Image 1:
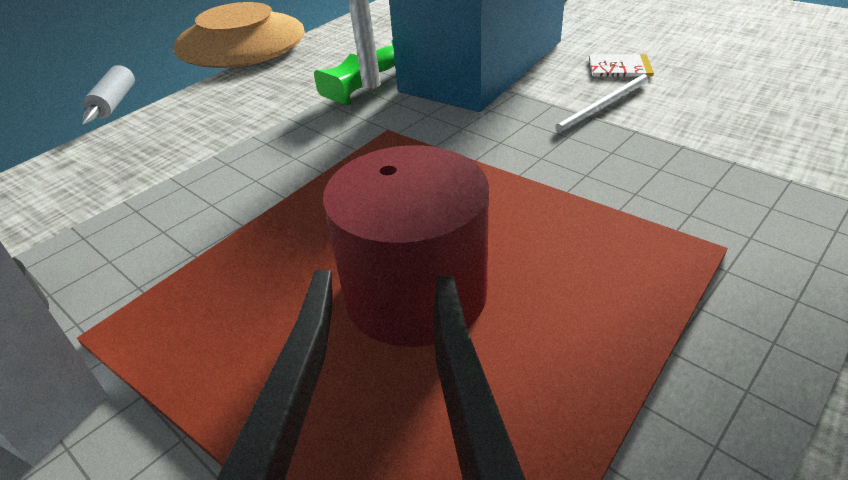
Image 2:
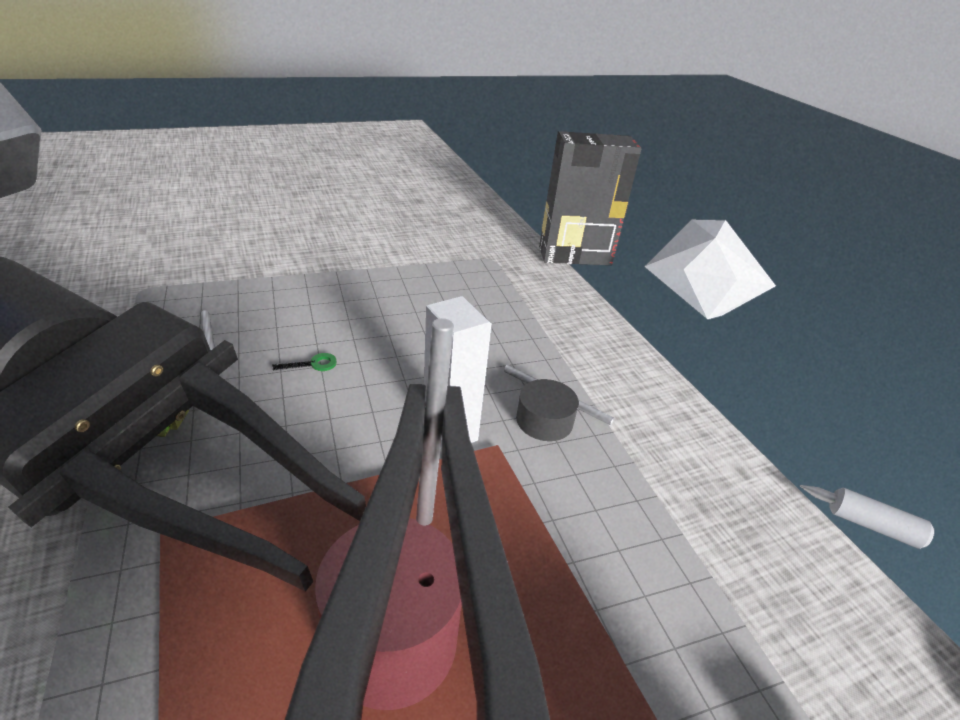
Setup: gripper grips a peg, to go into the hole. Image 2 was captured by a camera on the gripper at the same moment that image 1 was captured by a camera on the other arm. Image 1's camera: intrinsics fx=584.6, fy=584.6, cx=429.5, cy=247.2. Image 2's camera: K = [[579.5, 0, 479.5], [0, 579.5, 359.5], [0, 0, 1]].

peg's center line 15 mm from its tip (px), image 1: (362, 29)
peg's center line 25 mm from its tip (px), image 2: (429, 462)
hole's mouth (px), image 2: (426, 579)
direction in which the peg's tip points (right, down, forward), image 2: [-0.12, 0.79, 0.60]
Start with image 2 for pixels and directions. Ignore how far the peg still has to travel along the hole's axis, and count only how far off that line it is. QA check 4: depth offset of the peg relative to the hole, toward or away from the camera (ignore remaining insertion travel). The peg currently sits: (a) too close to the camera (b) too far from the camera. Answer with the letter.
b
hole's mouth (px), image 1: (388, 170)
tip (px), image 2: (424, 519)
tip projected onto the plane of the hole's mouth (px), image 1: (382, 175)
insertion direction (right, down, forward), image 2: [-0.08, 0.78, 0.62]
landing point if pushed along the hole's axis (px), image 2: (422, 572)
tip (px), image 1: (371, 85)
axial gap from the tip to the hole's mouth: 28.7 mm
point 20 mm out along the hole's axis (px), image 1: (381, 110)
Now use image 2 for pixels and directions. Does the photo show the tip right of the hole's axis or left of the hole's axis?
left
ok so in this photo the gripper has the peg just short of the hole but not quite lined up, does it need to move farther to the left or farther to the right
farther to the right
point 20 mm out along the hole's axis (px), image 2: (428, 543)
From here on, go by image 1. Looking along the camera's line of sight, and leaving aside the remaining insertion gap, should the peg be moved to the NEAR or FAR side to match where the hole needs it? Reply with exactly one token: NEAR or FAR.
FAR
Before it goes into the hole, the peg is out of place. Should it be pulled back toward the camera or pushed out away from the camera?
Pushed out
